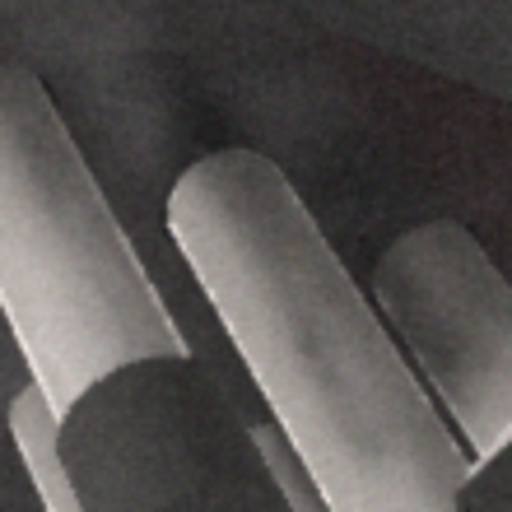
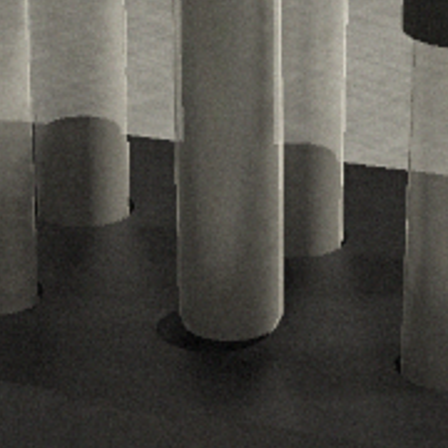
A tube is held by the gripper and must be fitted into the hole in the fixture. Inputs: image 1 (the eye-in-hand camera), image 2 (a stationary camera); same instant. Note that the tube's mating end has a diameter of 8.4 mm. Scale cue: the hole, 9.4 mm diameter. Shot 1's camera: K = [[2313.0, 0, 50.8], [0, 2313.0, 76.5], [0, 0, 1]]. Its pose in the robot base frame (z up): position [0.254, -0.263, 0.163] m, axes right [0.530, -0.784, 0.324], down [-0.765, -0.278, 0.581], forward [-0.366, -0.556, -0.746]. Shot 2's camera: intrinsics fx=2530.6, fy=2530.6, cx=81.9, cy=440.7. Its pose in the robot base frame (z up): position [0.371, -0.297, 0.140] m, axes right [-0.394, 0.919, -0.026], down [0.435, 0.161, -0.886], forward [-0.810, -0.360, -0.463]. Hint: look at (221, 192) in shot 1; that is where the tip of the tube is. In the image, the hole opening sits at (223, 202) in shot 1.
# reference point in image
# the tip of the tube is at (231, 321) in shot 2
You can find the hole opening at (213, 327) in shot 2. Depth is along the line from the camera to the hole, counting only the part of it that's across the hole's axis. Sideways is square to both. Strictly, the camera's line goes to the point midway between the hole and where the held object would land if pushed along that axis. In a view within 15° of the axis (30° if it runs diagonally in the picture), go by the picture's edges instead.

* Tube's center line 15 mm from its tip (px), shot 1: (312, 342)
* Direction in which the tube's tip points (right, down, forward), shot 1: [-0.33, -0.60, 0.73]
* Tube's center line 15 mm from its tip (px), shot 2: (228, 146)
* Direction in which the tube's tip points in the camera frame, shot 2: [0.04, 0.90, 0.44]
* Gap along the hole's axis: 0.2 cm
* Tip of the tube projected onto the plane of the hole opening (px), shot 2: (231, 339)
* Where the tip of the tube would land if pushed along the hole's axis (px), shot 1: (212, 178)
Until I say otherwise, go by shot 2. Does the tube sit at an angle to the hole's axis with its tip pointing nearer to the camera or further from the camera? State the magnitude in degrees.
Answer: 1° nearer
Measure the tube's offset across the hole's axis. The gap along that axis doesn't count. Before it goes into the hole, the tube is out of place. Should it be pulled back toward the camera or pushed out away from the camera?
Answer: Pushed out
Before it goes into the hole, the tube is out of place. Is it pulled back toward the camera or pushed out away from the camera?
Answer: Pulled back
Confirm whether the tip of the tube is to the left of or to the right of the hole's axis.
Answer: Right
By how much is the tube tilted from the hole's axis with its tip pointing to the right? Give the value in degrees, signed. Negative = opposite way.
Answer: 1
